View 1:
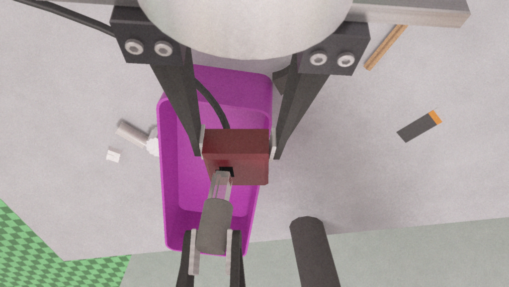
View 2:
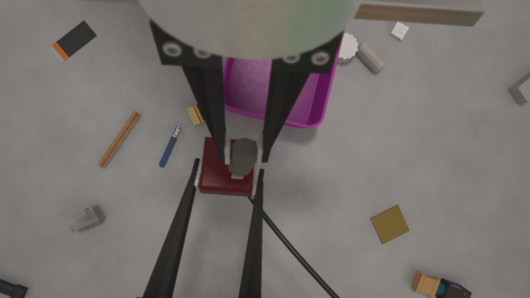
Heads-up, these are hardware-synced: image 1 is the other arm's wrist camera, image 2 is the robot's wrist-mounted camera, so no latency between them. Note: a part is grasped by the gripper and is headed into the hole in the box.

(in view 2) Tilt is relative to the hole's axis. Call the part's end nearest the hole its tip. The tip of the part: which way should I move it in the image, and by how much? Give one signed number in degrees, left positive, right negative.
-6°
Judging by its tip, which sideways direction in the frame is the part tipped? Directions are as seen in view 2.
Left
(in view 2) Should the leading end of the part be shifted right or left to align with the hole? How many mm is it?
left, 0.5 mm
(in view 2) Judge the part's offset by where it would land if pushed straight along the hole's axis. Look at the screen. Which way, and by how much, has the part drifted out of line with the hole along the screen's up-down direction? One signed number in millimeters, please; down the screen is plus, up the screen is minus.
+2.6 mm
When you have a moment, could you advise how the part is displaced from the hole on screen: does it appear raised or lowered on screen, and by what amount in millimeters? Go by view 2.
Lowered, 2.6 mm
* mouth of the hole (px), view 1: (226, 172)
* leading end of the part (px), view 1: (224, 175)
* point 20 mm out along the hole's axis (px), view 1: (224, 209)
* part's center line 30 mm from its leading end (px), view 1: (213, 235)
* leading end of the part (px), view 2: (237, 169)
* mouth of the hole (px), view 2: (236, 166)
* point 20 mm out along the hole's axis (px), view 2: (236, 158)
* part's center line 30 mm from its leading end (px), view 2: (243, 155)
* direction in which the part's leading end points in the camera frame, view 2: [-0.19, 0.29, 0.94]
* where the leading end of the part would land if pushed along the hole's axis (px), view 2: (237, 170)
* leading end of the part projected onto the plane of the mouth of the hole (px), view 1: (225, 169)
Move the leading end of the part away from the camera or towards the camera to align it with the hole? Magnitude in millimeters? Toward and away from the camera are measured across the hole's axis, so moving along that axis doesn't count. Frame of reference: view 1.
away, 2.4 mm
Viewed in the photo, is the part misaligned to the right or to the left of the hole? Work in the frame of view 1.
Left
